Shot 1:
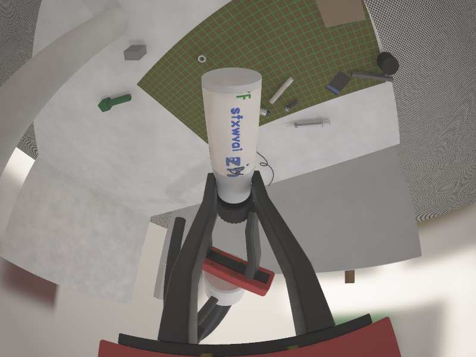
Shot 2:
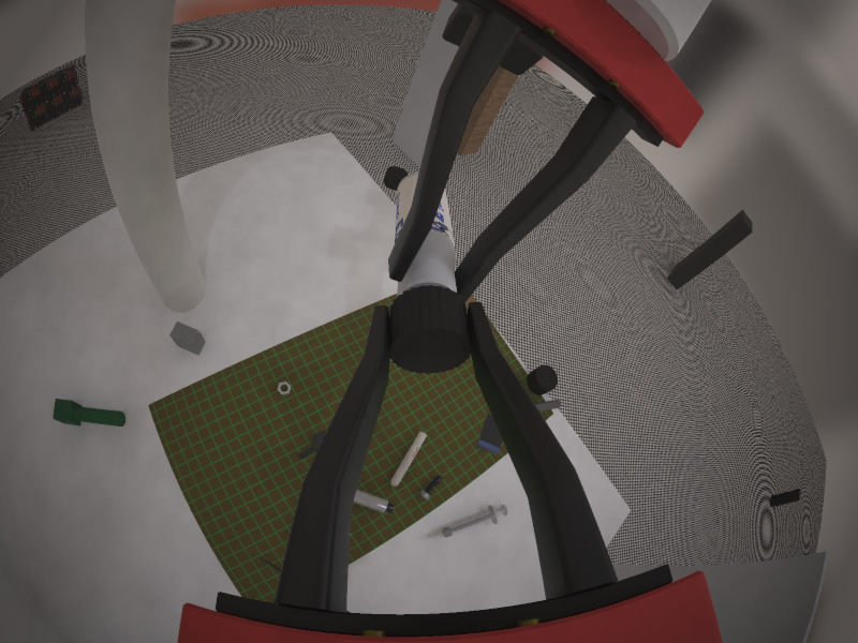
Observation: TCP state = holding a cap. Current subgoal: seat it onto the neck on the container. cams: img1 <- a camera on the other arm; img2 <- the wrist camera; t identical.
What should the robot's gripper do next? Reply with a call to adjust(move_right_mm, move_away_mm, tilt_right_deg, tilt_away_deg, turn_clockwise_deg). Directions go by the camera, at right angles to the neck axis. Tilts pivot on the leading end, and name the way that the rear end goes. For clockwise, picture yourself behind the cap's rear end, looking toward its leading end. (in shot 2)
adjust(0.0, 0.0, 0, 0, 0)
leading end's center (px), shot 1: (234, 194)
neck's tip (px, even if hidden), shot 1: (234, 190)
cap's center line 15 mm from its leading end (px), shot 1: (234, 203)
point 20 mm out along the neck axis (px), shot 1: (234, 203)
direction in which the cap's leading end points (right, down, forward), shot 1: [0.00, -0.66, -0.75]
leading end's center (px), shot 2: (428, 311)
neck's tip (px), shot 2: (427, 302)
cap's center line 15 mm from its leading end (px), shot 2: (429, 338)
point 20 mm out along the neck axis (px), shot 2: (429, 337)
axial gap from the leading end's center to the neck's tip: 5.7 mm
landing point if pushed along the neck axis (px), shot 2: (427, 302)
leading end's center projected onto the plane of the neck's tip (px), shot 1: (234, 190)
